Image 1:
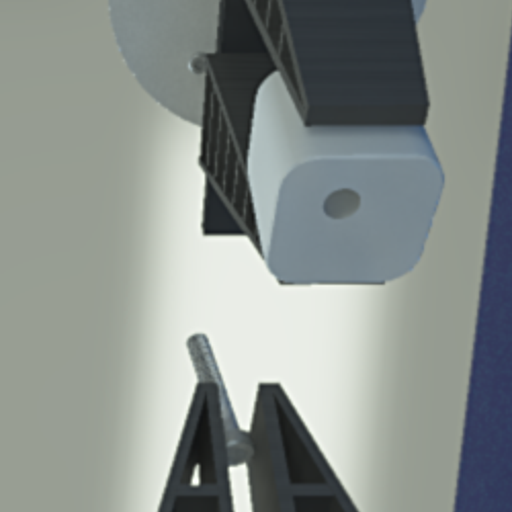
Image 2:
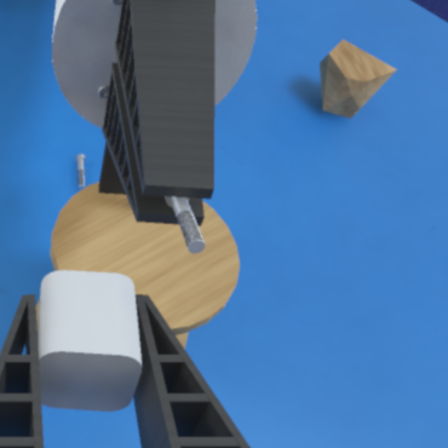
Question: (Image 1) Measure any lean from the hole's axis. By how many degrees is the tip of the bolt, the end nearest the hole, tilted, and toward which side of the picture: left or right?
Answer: 9° to the left
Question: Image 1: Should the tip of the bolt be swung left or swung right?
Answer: It should be swung right.
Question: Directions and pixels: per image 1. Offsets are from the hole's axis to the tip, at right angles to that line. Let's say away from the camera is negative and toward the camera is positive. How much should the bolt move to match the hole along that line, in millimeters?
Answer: +21.3 mm
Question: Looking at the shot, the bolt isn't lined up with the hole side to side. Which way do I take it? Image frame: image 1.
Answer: Right
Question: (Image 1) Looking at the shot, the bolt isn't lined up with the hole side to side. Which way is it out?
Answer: Left
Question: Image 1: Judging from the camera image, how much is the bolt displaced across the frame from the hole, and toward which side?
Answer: 25.7 mm toward the left
